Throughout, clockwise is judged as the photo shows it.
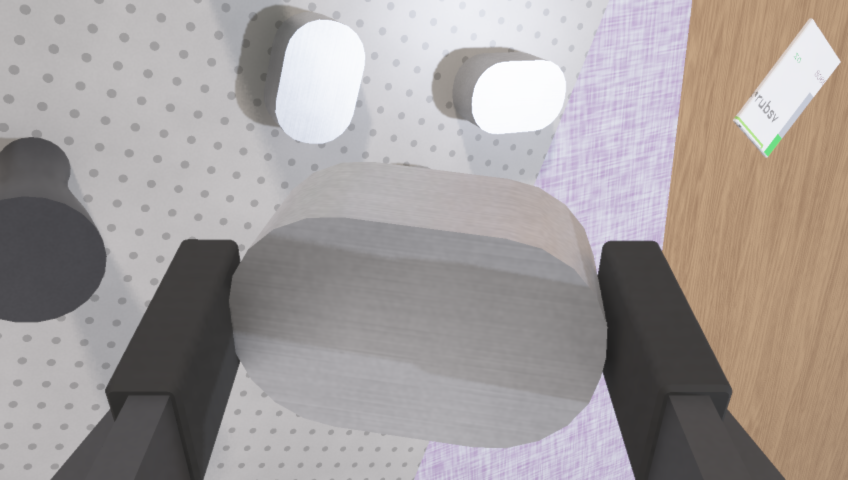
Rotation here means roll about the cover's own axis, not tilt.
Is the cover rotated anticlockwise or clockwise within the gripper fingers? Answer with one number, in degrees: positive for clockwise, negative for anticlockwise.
5
